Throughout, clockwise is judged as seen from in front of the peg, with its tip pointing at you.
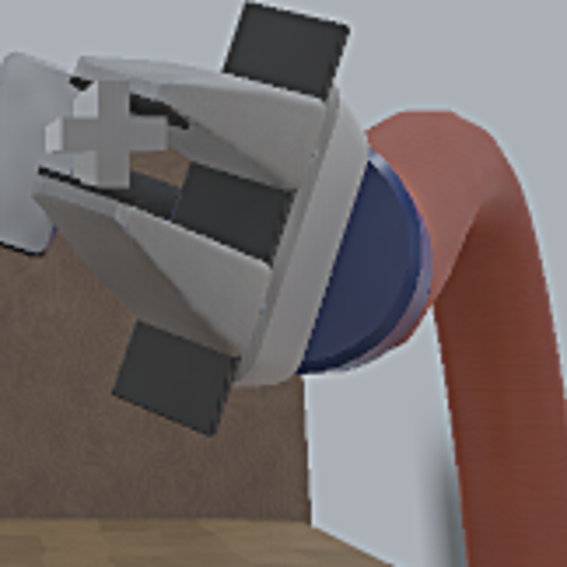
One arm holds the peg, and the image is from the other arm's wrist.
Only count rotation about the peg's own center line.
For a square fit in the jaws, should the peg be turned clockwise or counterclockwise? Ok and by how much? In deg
Clockwise, 19°
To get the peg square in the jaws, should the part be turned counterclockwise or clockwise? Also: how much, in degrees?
Clockwise, 19°
